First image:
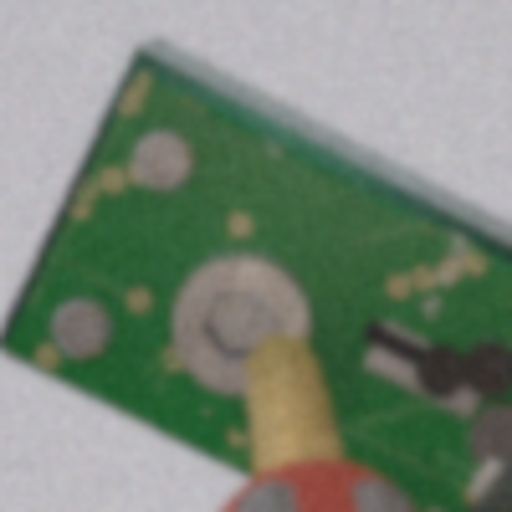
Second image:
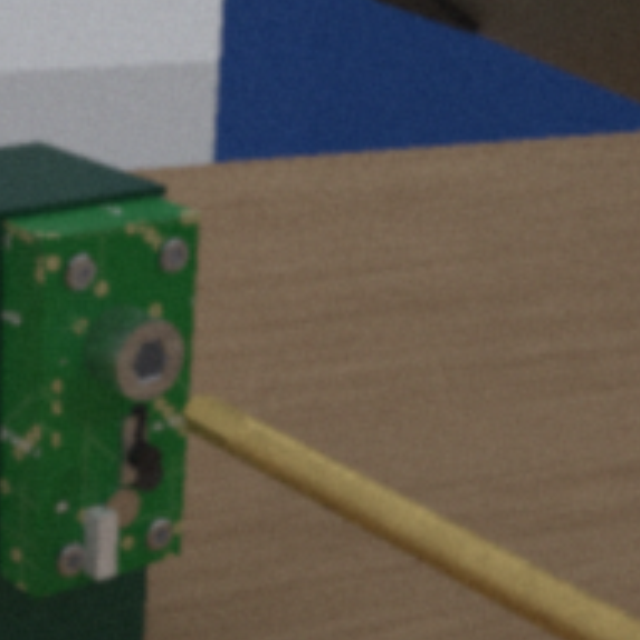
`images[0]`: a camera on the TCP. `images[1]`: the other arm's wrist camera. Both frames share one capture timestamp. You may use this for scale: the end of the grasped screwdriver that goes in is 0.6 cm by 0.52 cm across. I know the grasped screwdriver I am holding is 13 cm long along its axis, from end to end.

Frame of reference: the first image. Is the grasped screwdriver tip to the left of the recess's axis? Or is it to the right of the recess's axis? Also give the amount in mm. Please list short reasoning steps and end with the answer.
Tip at x=281, y=364, recess at x=240, y=327
Gap along the axis ≈ 10.5 mm
Pushed straight in, it lands at x=284, y=347
Its miss has a component of 43.2 px right
Scale that way ≈ 11.41 px/mm
Offset = 43.2 / 11.41 = 3.8 mm
Answer: Right, 3.8 mm
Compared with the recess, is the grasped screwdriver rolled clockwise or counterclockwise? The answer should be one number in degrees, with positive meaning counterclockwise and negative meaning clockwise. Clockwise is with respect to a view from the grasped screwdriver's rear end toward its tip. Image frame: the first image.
-10
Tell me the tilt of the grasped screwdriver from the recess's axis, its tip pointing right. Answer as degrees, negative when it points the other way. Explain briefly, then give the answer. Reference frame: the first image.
Tip at x=281, y=364
50 mm back along its center line: x=299, y=468
If it were straight, that would be at x=267, y=468
The difference has a component of 32.2 px right
At about 14.96 px/mm, that's 32.2 / 14.96 = 2.2 mm
Its rear end leans asin(2.2 / 50) = 3° that way, so its tip points left
Answer: -3
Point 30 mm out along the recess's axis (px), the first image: x=227, y=376
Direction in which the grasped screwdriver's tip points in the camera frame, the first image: [-0.05, -0.28, 0.96]
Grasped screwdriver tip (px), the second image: x=196, y=411
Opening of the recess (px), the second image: x=150, y=361
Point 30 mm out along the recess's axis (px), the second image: x=293, y=429
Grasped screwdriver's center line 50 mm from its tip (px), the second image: x=473, y=561
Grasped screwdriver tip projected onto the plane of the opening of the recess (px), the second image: x=150, y=388
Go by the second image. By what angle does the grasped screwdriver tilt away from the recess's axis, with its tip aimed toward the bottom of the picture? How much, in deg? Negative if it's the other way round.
-1
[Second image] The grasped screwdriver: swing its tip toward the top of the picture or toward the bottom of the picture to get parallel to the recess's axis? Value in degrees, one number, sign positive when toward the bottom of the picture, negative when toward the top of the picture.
+1
